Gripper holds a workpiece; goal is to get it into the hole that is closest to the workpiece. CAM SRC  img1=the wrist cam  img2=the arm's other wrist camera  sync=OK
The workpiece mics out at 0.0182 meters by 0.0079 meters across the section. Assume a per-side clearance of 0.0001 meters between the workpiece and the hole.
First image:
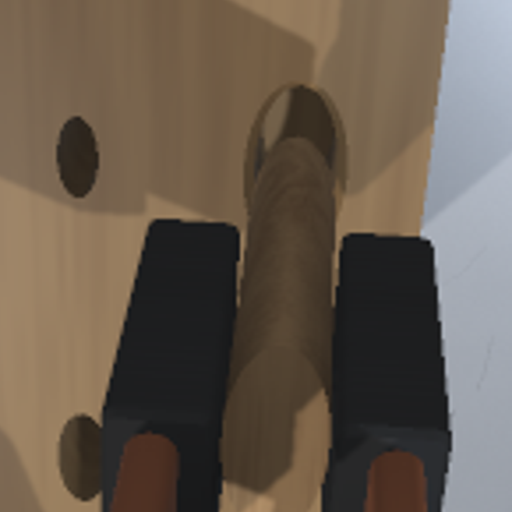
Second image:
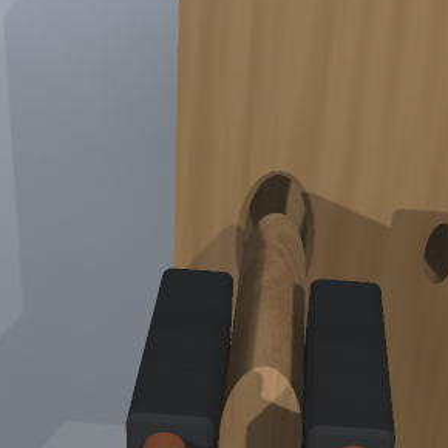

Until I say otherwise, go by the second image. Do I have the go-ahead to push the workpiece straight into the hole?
Yes. It's lined up and straight, so guide it straight in.
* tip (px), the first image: (291, 222)
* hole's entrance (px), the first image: (295, 174)
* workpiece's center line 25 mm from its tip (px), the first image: (278, 406)
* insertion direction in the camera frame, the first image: [0.03, -0.48, 0.87]
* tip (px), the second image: (272, 279)
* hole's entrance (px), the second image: (274, 242)
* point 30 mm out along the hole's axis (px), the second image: (263, 392)
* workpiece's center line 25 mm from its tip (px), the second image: (262, 414)
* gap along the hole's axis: 9 mm
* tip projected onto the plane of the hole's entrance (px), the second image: (275, 241)
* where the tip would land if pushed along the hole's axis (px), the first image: (295, 174)

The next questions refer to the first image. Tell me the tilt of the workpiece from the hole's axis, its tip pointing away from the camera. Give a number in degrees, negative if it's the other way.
-1

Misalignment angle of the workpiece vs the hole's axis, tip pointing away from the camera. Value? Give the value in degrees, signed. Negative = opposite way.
-1
